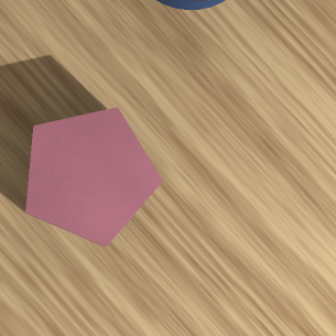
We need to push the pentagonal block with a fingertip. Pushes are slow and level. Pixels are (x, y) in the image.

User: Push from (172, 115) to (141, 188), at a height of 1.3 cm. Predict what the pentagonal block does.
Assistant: It slides, and turns clockwise by about 25° (seen from above).

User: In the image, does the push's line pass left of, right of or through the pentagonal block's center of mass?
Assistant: Right of it

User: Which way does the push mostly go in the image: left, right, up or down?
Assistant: down
